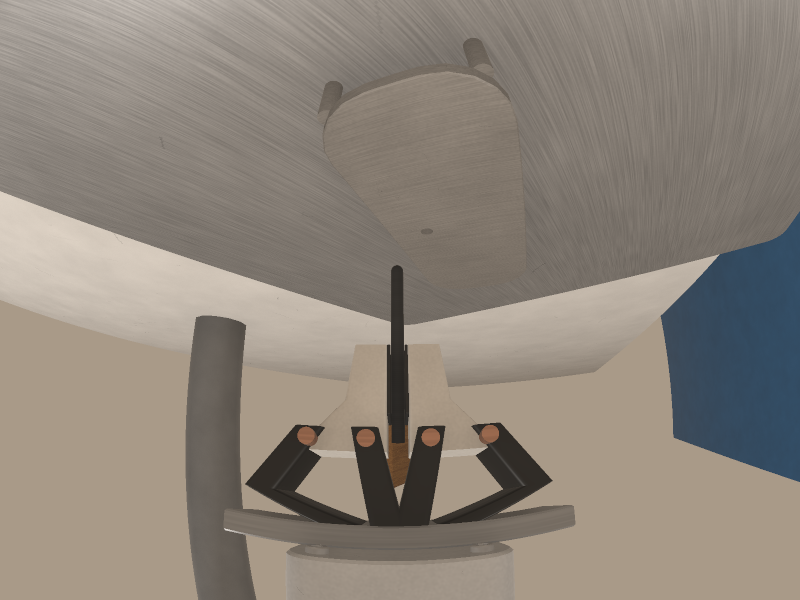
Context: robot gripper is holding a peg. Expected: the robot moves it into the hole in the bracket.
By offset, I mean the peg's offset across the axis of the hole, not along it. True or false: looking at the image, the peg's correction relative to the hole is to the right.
True
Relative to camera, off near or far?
Near
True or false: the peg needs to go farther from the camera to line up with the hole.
True
